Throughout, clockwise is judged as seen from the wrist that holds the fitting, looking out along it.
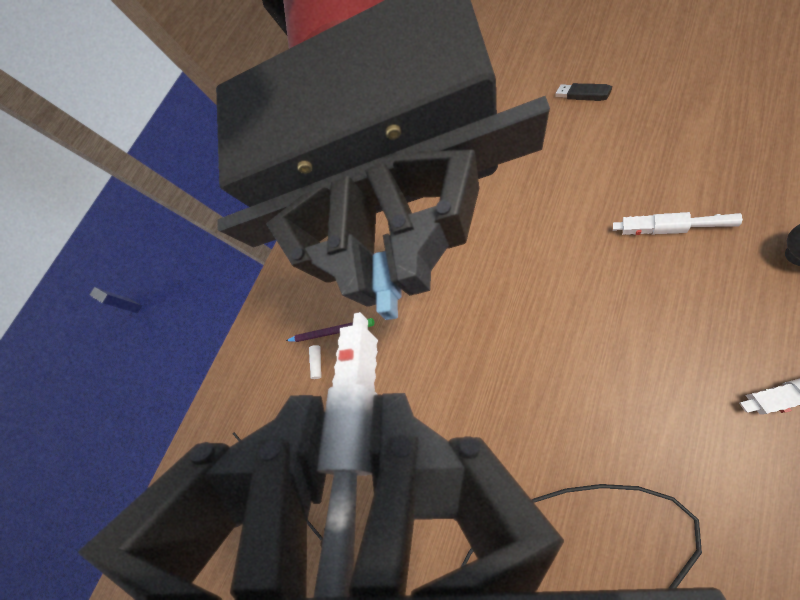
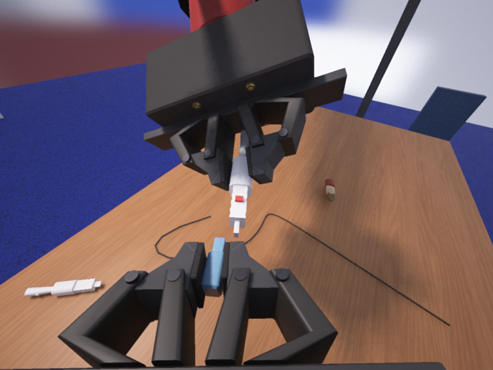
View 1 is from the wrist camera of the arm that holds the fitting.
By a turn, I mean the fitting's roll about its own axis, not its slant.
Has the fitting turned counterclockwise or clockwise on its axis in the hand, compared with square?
counterclockwise
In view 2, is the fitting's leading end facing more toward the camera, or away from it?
toward
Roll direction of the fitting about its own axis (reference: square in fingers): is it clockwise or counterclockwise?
counterclockwise
